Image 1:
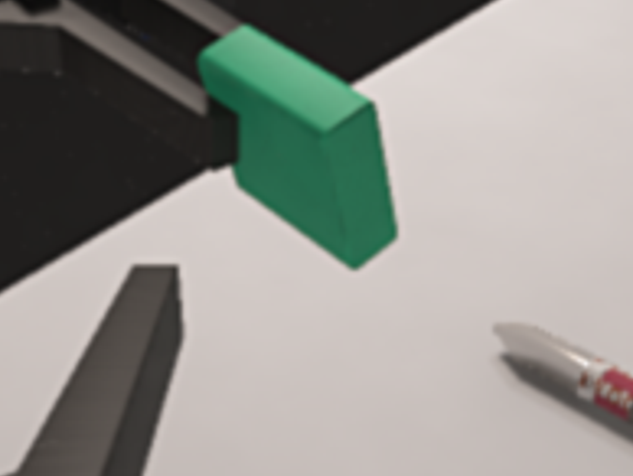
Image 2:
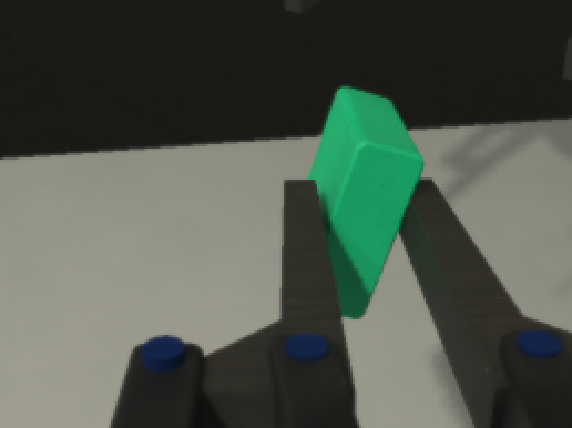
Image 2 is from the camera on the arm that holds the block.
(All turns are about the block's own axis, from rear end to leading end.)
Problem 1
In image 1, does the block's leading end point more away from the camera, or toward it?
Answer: Toward

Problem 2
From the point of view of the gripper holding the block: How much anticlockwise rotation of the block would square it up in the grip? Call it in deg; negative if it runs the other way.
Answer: +17

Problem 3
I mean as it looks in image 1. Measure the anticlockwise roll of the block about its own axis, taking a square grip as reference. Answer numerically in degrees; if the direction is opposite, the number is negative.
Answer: +17
